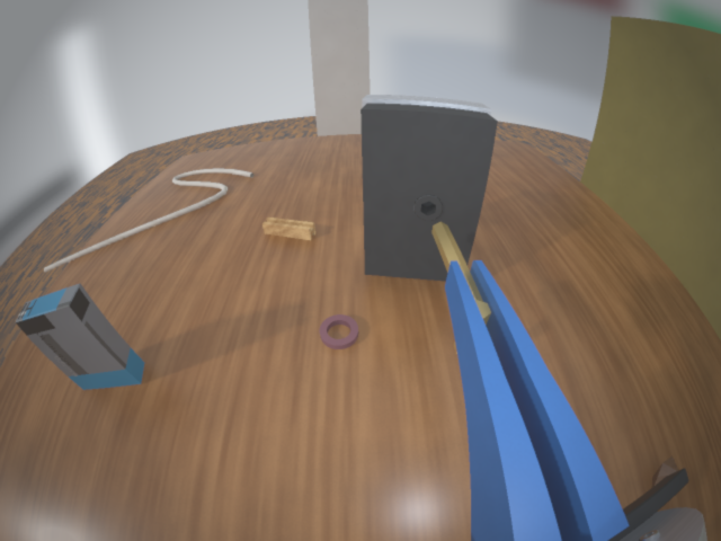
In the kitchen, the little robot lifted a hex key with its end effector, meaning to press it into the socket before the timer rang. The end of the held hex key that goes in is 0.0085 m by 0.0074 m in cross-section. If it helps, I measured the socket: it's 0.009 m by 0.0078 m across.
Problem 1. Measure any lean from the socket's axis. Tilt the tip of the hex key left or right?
Right
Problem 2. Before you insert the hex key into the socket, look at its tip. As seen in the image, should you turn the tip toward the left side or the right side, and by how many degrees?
The right side, 10 degrees
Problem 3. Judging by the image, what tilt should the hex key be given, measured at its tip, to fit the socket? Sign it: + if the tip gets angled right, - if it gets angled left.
10°
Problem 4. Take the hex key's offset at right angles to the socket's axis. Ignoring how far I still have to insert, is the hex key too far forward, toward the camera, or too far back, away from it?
It's too far back.
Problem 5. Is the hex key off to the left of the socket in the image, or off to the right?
It's off to the right.
